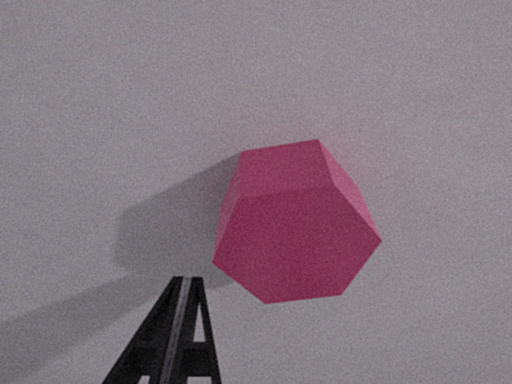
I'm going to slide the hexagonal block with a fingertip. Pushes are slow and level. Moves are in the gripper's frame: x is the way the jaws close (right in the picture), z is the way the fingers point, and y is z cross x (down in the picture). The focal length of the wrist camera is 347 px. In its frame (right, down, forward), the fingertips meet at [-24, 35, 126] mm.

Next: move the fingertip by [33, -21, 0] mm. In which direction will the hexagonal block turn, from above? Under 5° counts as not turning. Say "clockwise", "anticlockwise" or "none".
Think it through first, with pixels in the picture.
The push goes from [189, 286] to [285, 246].
In the picture, it goes mostly right.
The center of mass is at [291, 222].
The push's line passes below the center of mass.
Pushing right, below the center of mass, turns it counterclockwise.
Answer: anticlockwise

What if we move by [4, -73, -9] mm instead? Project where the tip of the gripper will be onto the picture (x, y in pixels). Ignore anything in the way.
[174, 97]

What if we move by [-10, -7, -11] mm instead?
[150, 297]

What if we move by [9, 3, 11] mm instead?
[218, 271]

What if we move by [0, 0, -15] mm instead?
[181, 323]
